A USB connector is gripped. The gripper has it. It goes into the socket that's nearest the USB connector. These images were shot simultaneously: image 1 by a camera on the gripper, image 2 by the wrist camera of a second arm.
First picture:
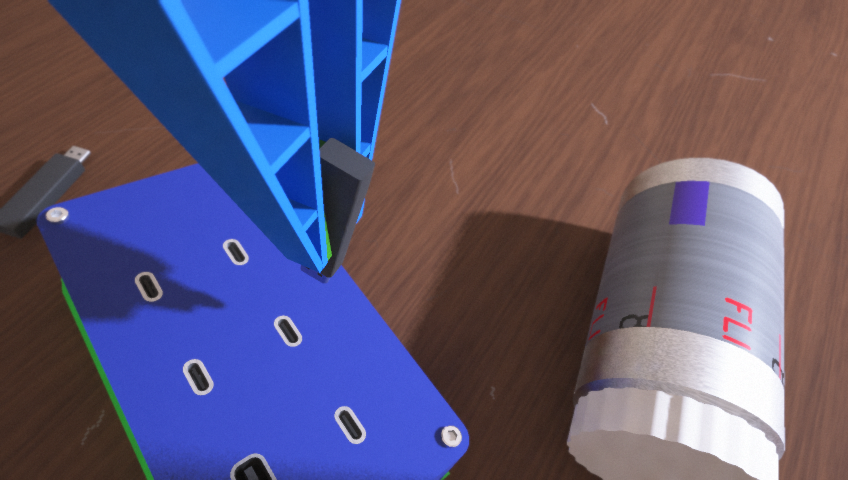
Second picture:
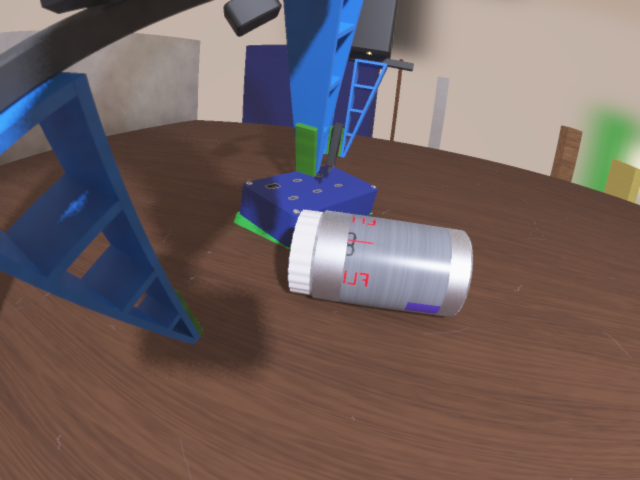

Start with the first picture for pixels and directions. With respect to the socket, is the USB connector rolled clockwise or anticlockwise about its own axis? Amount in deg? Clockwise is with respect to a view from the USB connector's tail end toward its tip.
anticlockwise, 27 degrees
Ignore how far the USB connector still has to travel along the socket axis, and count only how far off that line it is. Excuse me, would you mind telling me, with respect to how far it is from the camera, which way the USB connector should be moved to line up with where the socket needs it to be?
Nearer the camera
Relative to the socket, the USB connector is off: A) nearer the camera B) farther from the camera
B
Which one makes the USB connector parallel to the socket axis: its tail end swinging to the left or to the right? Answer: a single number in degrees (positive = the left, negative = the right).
+4
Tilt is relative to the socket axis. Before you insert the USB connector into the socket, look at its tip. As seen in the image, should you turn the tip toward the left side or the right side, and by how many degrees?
The right side, 4 degrees
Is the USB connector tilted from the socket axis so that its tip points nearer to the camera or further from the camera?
further
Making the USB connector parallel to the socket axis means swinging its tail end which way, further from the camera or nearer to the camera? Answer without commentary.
further
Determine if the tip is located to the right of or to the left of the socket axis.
right
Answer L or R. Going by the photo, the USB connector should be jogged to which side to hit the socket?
L
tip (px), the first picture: (314, 274)
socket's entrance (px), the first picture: (288, 330)
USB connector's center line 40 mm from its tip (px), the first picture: (342, 171)
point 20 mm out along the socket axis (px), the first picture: (290, 292)
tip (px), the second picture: (329, 171)
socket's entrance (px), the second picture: (317, 191)
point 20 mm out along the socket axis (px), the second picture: (322, 171)
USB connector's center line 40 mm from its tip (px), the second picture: (338, 129)
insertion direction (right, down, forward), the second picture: [-0.21, 0.83, 0.51]
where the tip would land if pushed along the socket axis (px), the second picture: (323, 194)
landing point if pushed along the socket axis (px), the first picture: (309, 318)
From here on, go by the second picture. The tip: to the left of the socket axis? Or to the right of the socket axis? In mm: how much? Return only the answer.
right, 6 mm
